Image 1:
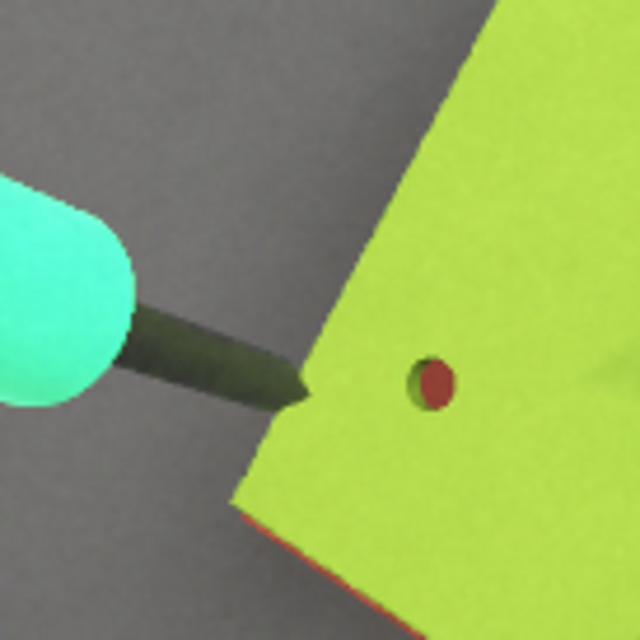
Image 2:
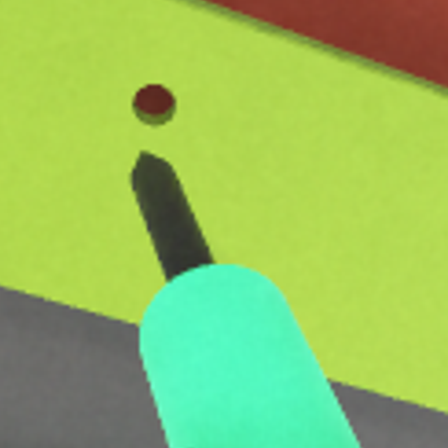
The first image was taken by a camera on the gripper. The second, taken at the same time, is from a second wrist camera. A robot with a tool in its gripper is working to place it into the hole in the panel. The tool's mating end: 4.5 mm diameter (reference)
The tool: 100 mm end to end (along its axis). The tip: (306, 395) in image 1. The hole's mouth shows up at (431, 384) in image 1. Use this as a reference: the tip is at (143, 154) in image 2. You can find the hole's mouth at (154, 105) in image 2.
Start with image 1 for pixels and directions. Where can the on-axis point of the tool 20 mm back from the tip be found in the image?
(192, 356)

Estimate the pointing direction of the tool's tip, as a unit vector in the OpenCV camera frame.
[0.31, 0.28, 0.91]

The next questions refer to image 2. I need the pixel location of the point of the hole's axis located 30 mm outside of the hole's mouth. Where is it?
(158, 216)

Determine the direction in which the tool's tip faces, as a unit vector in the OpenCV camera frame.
[-0.26, -0.56, 0.79]

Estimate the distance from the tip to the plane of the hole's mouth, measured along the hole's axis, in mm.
20.8 mm

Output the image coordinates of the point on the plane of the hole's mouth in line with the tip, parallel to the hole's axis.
(141, 82)

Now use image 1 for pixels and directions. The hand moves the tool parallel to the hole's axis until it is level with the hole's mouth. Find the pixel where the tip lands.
(401, 393)

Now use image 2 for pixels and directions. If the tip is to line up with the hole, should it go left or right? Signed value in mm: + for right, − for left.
1.4

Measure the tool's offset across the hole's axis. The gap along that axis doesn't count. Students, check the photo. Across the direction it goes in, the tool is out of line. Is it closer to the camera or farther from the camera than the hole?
Closer

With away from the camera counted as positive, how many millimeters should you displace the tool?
2.7 mm

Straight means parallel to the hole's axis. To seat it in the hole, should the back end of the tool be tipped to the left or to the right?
left

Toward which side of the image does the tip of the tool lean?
Left

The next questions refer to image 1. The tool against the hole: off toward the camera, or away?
away

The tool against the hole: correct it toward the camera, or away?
toward the camera
